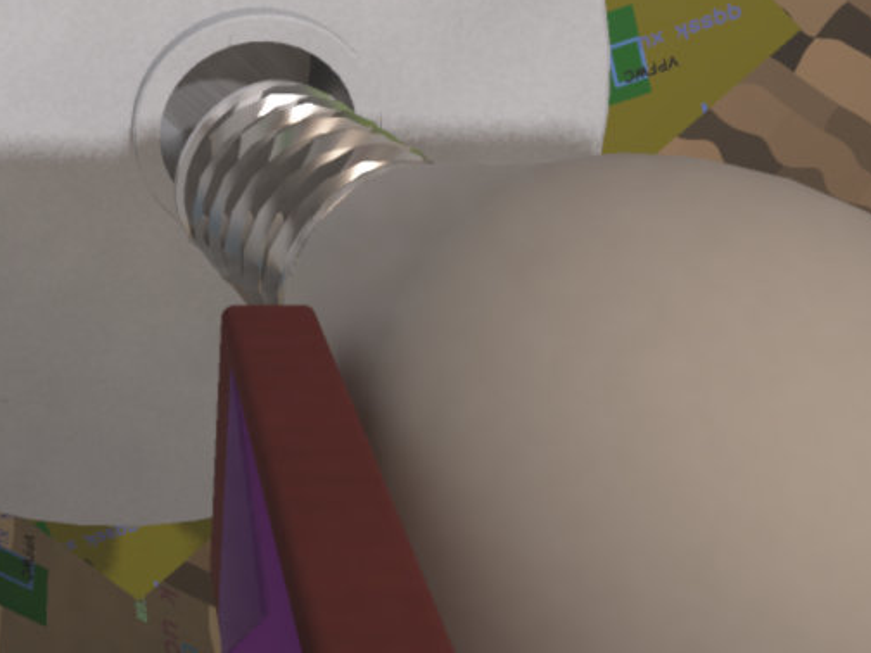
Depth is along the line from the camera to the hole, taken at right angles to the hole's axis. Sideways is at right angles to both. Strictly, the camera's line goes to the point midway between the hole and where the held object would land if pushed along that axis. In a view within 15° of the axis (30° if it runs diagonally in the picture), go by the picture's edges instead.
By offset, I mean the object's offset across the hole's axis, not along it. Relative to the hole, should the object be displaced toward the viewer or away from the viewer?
Toward the viewer
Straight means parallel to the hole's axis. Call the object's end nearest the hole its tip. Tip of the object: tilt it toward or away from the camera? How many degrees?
Away, 10°
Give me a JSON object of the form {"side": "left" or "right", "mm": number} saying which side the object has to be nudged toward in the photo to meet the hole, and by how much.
{"side": "right", "mm": 1.7}
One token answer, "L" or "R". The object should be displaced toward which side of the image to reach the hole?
R
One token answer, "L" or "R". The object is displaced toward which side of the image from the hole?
L
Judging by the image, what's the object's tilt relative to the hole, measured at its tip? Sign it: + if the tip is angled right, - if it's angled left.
-19°
